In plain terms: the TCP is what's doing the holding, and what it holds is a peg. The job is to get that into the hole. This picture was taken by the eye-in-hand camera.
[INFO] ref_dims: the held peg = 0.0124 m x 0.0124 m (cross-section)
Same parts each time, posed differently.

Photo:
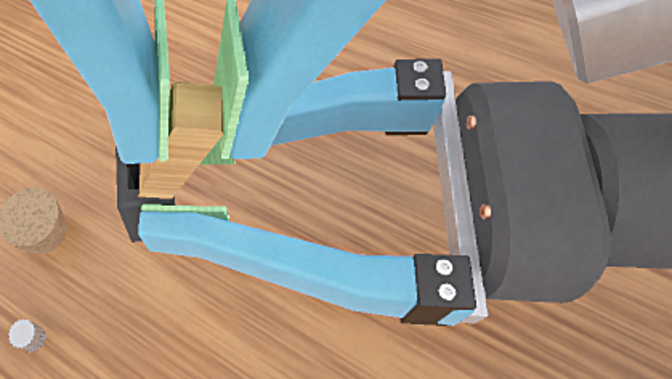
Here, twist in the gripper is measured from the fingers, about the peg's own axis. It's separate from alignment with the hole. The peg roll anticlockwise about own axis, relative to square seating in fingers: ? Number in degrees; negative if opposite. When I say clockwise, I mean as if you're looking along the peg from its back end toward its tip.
-5
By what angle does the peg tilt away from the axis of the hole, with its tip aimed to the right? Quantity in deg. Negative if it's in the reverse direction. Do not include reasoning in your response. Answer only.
-10
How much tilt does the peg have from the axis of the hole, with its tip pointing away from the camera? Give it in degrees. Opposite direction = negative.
16
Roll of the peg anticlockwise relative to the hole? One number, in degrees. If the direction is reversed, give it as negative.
-5
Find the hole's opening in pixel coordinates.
[143, 173]

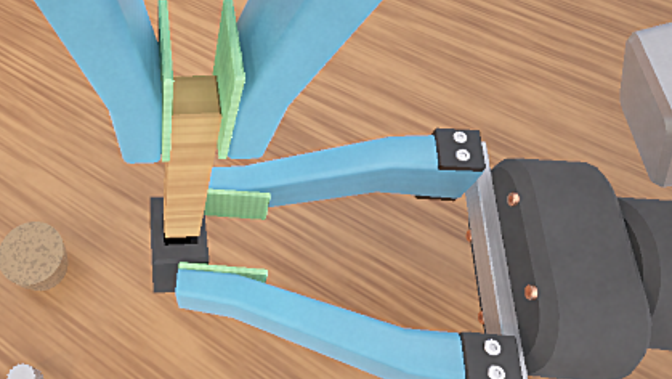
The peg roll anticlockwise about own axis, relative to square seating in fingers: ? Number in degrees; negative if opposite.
0
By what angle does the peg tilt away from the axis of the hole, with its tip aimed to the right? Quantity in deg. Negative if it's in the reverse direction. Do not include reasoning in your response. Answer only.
0
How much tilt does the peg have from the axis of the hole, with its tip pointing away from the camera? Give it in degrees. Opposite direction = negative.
0
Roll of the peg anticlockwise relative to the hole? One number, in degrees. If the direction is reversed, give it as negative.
0
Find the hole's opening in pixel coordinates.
[180, 228]

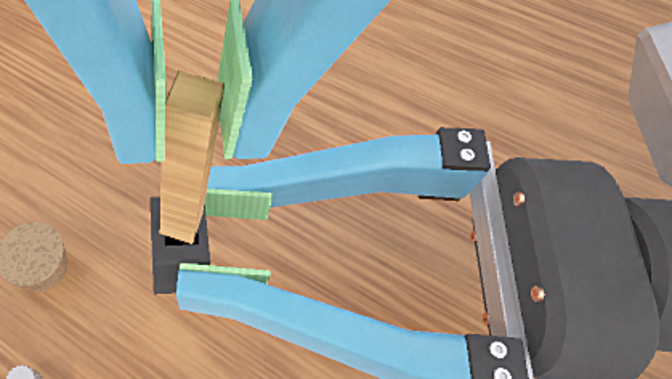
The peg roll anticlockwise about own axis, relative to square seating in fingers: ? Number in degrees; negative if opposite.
-22
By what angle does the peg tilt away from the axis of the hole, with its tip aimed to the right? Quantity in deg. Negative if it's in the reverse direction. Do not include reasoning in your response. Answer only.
0
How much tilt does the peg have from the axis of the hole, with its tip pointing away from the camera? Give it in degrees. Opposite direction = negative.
-1
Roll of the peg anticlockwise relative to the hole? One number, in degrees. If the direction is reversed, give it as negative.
-22
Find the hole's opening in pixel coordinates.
[180, 229]

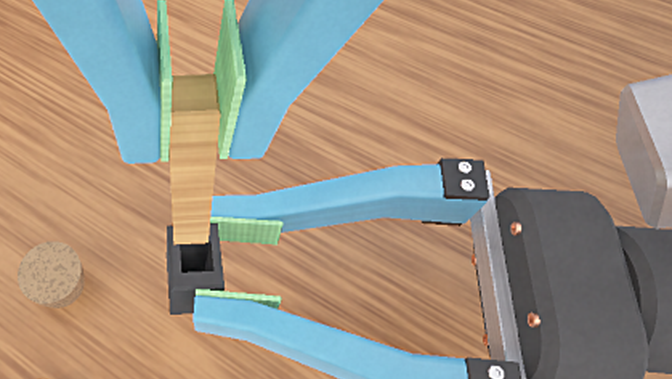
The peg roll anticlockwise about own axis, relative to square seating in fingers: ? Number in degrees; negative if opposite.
-1
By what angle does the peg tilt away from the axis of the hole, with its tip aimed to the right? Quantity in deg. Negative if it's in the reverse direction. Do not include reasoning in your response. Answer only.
2
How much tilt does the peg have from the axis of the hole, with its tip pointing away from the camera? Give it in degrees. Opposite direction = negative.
-2
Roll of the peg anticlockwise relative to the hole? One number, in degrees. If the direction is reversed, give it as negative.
-1
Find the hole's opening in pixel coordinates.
[196, 256]

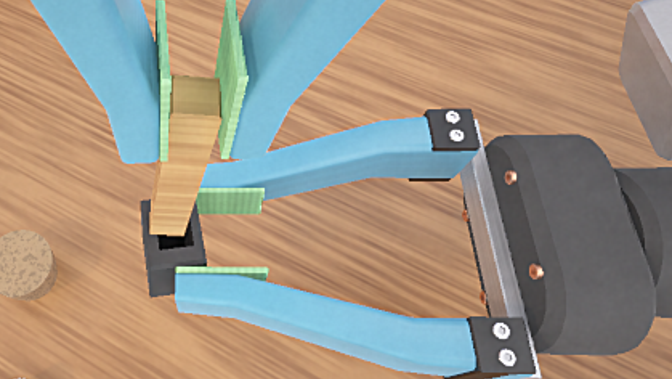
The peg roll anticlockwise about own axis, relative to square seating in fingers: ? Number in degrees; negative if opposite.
-5
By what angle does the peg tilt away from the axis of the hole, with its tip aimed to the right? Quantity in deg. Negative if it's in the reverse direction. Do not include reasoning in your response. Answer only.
-4
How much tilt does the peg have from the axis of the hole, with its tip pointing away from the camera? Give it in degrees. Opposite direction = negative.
-1
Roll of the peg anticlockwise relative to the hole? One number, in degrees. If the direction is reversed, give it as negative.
-9
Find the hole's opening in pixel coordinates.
[174, 231]

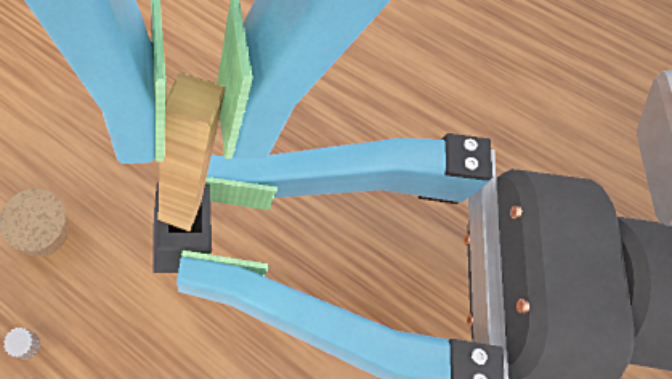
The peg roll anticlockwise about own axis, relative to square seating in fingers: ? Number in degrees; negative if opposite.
-24
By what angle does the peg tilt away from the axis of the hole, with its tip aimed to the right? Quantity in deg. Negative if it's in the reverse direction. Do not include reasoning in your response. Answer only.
2
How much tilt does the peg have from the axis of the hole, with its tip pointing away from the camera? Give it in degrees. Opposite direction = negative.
-1
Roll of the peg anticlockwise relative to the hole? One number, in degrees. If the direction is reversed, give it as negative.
-21
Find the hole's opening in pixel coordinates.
[185, 216]

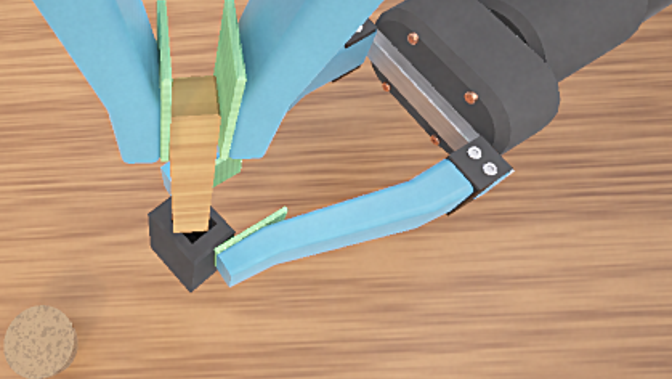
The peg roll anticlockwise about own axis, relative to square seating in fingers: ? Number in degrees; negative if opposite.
0
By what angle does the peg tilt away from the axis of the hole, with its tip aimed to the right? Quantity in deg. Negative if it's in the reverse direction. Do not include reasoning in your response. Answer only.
1
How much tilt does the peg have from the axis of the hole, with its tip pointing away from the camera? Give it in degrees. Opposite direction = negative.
1
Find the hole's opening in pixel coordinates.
[193, 222]

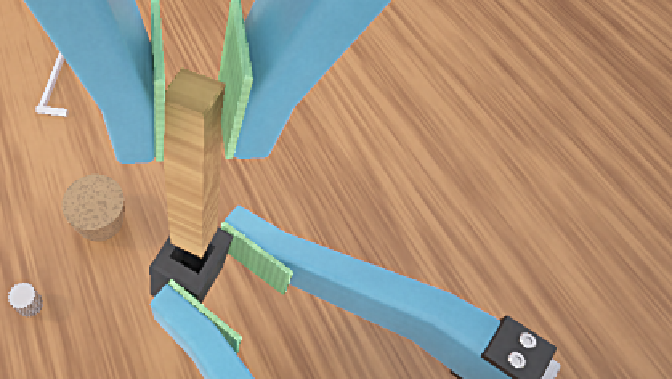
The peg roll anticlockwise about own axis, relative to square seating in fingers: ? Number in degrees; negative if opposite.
-32
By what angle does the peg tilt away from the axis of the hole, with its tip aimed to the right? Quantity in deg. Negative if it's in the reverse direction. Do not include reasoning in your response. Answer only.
5
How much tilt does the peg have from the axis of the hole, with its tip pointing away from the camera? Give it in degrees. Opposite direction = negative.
-5
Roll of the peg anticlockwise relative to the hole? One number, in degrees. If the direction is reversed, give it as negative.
3
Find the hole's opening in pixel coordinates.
[192, 251]
